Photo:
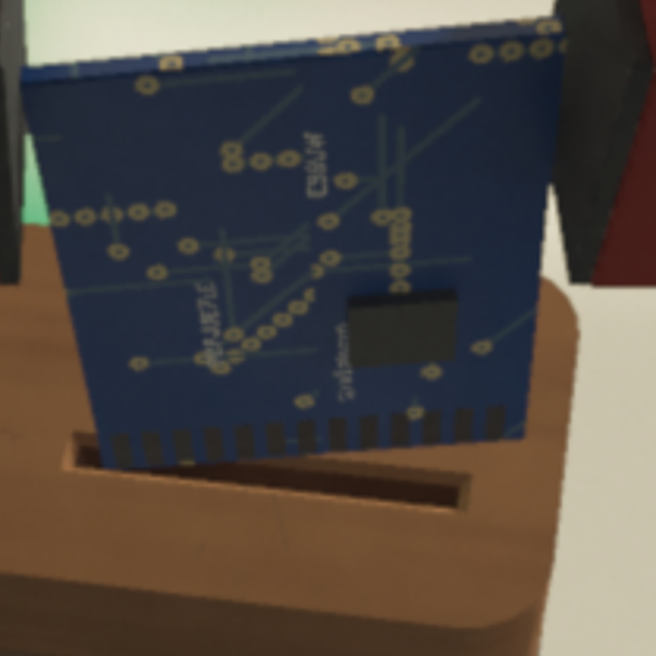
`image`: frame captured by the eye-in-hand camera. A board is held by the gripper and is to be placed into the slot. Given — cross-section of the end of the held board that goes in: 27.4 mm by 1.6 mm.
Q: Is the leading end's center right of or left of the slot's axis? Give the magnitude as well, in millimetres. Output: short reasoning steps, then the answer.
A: Leading end at (311, 447), slot at (263, 471)
Gap along the axis ≈ 9.3 mm
Pushed straight in, it lands at (314, 520)
Its miss has a component of 47.6 px right
Scale that way ≈ 14.16 px/mm
Offset = 47.6 / 14.16 = 3.4 mm
Final answer: 3.4 mm right
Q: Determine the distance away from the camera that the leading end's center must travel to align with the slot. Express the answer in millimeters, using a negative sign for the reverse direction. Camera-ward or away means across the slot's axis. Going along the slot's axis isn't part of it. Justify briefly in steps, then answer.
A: Leading end at (311, 447), slot at (263, 471)
Gap along the axis ≈ 9.3 mm
Pushed straight in, it lands at (314, 520)
Its miss has a component of 52.6 px towards the camera
Scale that way ≈ 12.02 px/mm
Offset = 52.6 / 12.02 = 4.4 mm
Final answer: 4.4
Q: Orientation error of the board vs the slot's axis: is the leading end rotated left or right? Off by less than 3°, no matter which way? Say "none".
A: none
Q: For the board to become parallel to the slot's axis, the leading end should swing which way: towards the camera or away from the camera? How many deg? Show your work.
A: Leading end at (311, 447)
30 mm back along its center line: (290, 99)
If it were straight, that would be at (298, 124)
The difference has a component of 26.9 px away from the camera
At about 14.7 px/mm, that's 26.9 / 14.7 = 1.8 mm
Its back end leans asin(1.8 / 30) = 3° that way, so its leading end points towards the camera
Final answer: 3° away
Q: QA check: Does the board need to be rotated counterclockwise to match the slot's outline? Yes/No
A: No
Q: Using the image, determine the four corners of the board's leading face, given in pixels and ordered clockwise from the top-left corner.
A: (105, 452), (521, 422), (524, 441), (104, 472)
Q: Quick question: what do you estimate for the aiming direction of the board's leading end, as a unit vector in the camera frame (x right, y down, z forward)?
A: [0.12, 0.50, 0.86]
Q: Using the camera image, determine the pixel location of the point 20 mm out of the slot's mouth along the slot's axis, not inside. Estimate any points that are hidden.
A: (249, 296)
